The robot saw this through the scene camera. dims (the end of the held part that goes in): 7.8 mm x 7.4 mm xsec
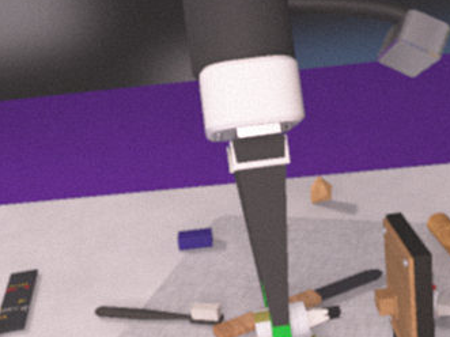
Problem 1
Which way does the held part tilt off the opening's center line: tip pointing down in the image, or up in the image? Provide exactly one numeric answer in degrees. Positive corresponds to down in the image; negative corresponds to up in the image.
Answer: -2
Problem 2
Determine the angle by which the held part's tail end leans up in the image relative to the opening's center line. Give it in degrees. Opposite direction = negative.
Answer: -2
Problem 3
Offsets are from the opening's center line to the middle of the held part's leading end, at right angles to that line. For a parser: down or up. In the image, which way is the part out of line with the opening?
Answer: down
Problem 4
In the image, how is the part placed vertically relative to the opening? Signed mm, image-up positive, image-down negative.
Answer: -1 mm
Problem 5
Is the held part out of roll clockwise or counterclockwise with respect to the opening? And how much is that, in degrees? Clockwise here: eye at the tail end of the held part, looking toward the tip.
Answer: Can't tell exactly from this view: somewhere between 9 degrees clockwise and 39 degrees counterclockwise. A closer look or another angle would help.
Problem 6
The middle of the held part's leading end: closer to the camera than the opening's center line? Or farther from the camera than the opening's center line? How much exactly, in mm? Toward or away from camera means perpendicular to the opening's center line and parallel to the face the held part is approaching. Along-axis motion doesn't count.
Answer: Can't tell exactly from this view: probably between 15 mm closer and 3 mm farther. I'd look again from closer, or from another side.
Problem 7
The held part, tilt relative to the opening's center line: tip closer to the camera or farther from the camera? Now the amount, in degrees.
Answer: closer, 2 degrees
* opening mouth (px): (377, 302)
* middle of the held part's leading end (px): (340, 310)
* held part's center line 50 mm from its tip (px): (259, 326)
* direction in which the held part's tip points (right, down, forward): [0.98, -0.18, 0.02]
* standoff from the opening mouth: 25 mm
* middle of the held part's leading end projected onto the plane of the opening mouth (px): (380, 304)
